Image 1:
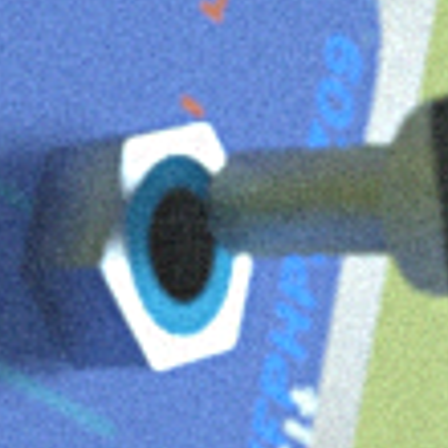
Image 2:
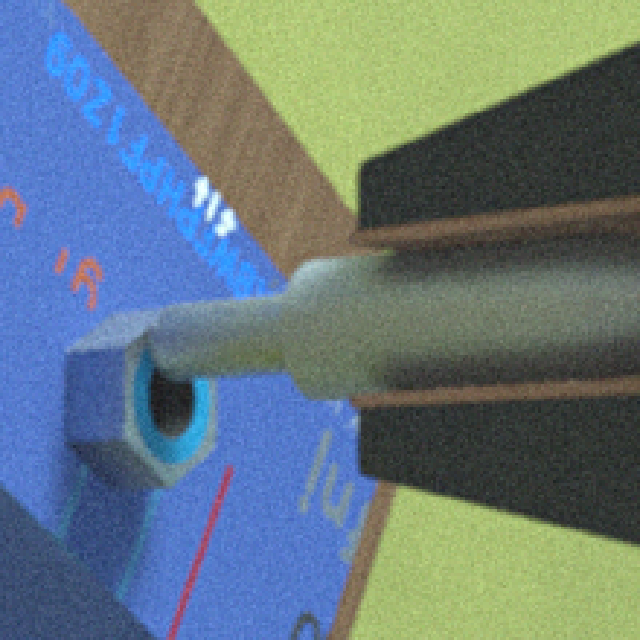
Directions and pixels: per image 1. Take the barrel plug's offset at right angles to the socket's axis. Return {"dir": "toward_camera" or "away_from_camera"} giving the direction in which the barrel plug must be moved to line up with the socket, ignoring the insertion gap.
{"dir": "toward_camera"}

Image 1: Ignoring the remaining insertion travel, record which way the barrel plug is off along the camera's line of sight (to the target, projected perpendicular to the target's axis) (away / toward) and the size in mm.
Away, 3.6 mm

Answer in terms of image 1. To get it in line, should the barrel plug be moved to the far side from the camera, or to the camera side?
To the camera side, 3.6 mm.

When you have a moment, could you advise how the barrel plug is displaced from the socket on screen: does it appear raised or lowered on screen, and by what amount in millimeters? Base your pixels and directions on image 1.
Raised, 1.9 mm

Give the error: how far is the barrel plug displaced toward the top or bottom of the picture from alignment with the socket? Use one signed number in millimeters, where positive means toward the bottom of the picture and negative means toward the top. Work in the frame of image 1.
-1.9 mm

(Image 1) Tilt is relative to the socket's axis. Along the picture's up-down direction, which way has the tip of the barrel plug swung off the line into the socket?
Upward

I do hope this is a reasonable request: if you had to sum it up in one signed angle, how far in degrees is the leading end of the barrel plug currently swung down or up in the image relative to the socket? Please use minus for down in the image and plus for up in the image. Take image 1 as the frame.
+2°
